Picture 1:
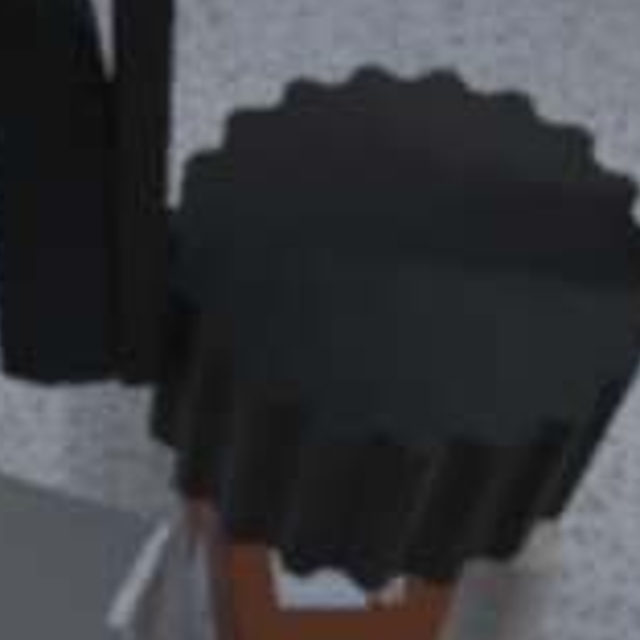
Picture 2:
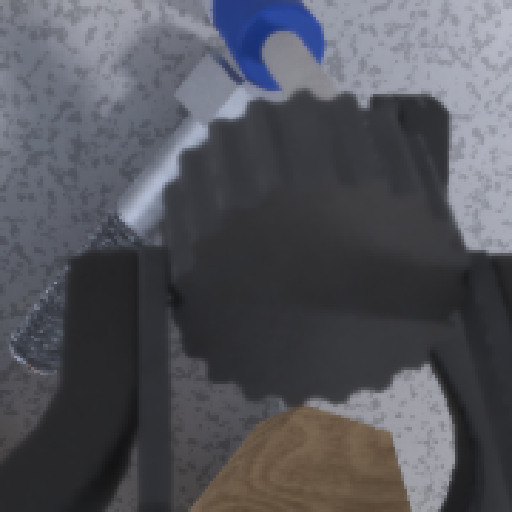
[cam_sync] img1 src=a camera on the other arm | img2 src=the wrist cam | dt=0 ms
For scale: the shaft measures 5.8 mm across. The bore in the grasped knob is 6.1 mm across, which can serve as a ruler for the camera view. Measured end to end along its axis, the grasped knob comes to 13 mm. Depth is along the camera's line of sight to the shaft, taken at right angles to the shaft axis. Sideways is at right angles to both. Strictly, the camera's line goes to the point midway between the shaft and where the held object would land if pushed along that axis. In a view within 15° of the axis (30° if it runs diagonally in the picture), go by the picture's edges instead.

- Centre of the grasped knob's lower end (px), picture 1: [365, 400]
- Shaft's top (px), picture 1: [530, 526]
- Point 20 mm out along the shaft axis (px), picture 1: [635, 253]
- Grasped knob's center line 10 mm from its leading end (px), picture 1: [400, 289]
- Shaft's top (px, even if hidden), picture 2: [389, 208]
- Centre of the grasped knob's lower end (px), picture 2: [298, 207]
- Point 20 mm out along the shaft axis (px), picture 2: [451, 299]
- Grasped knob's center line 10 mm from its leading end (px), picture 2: [315, 274]
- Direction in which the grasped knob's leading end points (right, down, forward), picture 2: [-0.07, -0.59, 0.80]
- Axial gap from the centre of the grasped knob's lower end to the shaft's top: 6.7 mm
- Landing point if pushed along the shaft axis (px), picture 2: [284, 180]
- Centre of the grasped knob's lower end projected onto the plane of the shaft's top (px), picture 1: [343, 483]
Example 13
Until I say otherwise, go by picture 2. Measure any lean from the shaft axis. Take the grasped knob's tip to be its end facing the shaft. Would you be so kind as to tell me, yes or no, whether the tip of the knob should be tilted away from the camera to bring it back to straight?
Yes
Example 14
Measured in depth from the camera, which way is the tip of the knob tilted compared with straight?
Toward the camera
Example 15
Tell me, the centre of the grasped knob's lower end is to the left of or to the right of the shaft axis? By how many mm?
7.5 mm left
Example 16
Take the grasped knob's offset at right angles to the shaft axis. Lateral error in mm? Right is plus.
-7.5 mm
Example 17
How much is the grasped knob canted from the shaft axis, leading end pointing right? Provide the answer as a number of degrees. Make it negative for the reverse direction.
9
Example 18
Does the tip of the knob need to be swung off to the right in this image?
No.
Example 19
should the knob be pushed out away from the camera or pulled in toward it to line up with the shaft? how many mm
pushed out away from the camera, 8.9 mm
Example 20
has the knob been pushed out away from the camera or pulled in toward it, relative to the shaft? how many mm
pulled in toward the camera, 8.9 mm
